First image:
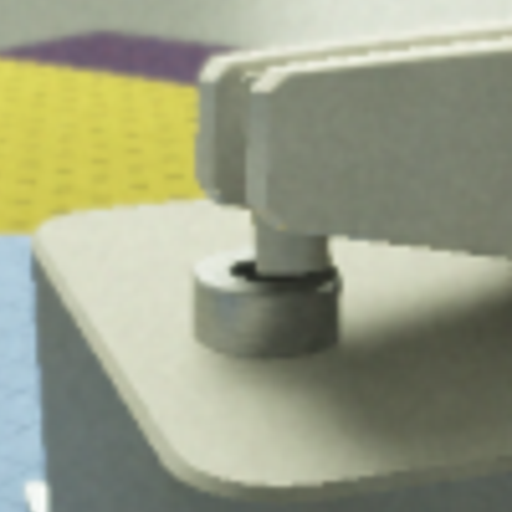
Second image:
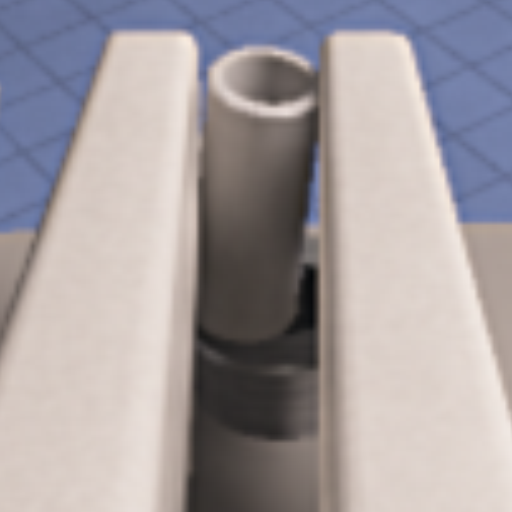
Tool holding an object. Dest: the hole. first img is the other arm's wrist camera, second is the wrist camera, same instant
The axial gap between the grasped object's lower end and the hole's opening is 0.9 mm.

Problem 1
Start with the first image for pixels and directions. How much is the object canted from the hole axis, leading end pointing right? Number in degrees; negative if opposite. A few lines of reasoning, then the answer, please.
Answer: Leading end at [293, 268]
10 mm back along its center line: [286, 168]
If it were straight, that would be at [295, 170]
The difference has a component of 8.9 px left
At about 10.28 px/mm, that's 8.9 / 10.28 = 0.9 mm
Its top leans asin(0.9 / 10) = 5° that way, so its leading end points right
Answer: 5
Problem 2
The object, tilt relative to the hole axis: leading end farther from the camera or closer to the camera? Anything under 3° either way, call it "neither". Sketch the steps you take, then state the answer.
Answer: If it were straight, the object would be seen about 71° from end-on
It's seen about 82° from end-on
Its top leans 82 - 71 = 11° farther from the camera, so its leading end points closer to the camera
Answer: closer
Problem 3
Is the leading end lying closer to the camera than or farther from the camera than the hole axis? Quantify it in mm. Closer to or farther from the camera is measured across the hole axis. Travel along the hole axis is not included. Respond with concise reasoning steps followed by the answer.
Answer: The first image: leading end at [293, 268], hole at [267, 269]
The second image: leading end at [241, 305], hole at [286, 298]
Let g be the gap along the axis, d the offset away from the first image's camera, and s the offset to the right in the first image
s ≈ 2.7 mm
In the first image it looks 0.2 mm out along the axis: 0.95 g + 0.32 d = 0.2
In the second image it looks -3.2 mm across the axis (right is positive): 0.86 d - 0.52 s = -3.2
Solving: g = 0.9 mm, d = -2.1 mm
Answer: 2.1 mm closer
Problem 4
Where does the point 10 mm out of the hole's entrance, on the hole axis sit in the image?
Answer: [267, 174]
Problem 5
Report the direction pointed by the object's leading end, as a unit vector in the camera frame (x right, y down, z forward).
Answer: [0.08, 0.95, 0.30]
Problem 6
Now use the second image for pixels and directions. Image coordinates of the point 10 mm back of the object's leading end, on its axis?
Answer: [254, 193]
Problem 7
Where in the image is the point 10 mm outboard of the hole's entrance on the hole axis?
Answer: [270, 187]
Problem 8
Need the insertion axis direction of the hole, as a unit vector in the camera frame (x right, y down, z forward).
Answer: [0.06, 0.76, 0.64]
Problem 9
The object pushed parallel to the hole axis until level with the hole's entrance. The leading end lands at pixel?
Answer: [243, 315]
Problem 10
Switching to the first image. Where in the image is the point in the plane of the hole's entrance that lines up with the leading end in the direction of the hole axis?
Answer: [293, 276]
